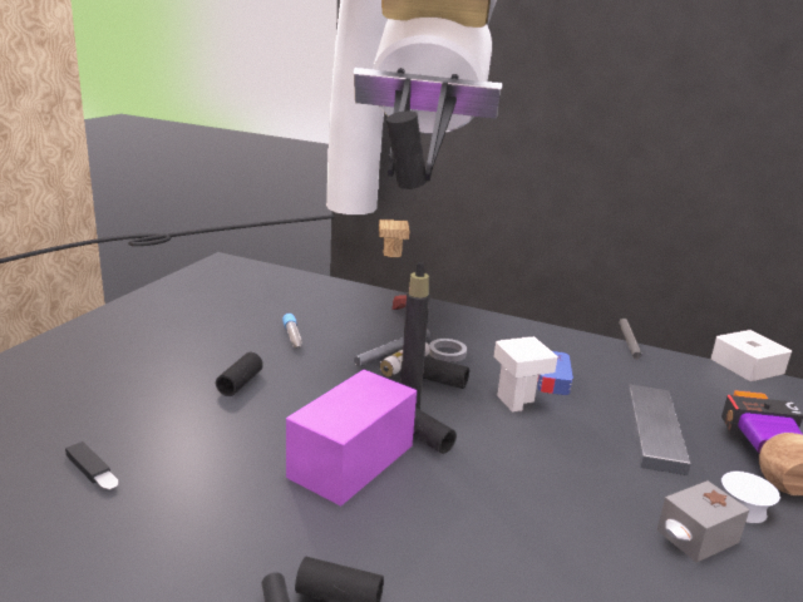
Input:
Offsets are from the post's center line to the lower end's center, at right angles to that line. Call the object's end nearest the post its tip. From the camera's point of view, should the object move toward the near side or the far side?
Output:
Toward the far side.
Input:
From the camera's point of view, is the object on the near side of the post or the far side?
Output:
The near side.
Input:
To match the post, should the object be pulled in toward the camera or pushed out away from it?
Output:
Pushed out
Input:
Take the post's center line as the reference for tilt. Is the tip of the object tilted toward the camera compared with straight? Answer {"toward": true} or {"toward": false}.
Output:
{"toward": false}
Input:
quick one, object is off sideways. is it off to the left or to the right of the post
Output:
to the left
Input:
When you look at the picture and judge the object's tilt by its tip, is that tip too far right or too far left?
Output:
The tip is too far right.
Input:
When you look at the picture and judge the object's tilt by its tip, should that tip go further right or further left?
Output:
The tip should go further left.
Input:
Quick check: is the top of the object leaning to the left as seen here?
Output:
Yes.
